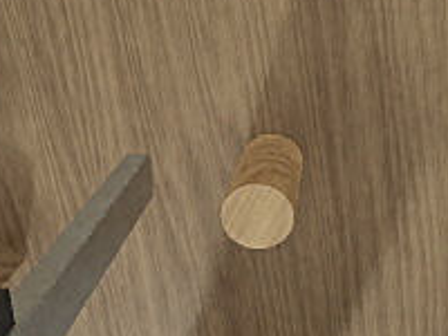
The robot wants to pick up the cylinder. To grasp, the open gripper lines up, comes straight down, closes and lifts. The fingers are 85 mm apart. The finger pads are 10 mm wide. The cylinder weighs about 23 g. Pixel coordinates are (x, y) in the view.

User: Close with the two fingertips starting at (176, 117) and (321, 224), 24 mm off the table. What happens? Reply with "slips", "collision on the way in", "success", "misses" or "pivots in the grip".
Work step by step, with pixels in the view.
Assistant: Way in: clear.
The fingers overlap it by 27 mm from their tips.
Width at the pads: 30 mm
Once gripped, the pads press on it head-on.
Weight: about 23 g
Center of mass: (265, 187), 1 mm horizontally from the middle of where it's gripped
The pads can hold that.
Answer: success
